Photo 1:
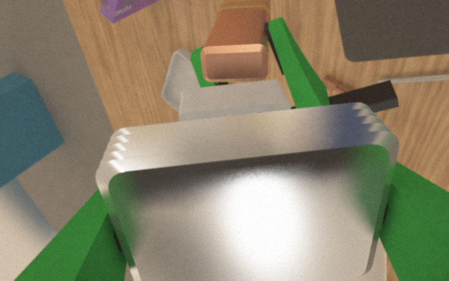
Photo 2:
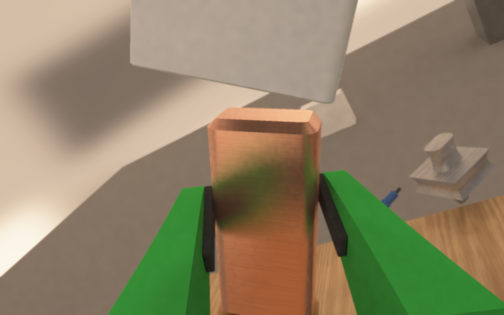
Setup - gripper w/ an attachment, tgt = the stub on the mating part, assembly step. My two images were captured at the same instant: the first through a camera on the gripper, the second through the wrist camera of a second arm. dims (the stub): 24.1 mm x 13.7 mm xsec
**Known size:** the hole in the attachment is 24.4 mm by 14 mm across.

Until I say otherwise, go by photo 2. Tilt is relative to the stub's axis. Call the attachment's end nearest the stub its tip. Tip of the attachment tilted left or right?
Left
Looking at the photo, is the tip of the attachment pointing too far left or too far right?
It's pointing too far left.
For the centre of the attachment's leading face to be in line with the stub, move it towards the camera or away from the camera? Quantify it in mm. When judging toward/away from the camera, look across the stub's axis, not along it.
away, 13 mm
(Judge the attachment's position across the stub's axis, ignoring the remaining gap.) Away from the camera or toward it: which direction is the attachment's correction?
Away from the camera.
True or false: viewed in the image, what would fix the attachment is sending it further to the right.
True
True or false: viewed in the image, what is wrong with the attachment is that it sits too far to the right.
False
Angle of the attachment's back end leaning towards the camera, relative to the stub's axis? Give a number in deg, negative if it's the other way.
+1
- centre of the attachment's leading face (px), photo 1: (232, 114)
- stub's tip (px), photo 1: (233, 66)
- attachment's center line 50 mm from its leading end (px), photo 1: (250, 218)
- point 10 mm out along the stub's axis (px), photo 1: (231, 77)
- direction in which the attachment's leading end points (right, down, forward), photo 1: [-0.06, -0.54, 0.84]
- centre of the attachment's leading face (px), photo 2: (244, 73)
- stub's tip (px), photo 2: (265, 114)
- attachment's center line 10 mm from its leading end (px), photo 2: (252, 13)
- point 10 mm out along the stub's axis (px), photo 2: (264, 68)
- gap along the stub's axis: 11 mm
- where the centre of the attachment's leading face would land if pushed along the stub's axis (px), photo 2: (246, 132)
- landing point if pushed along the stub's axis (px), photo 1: (235, 99)
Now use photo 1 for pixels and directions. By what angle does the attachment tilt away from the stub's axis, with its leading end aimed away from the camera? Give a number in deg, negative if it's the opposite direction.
+3
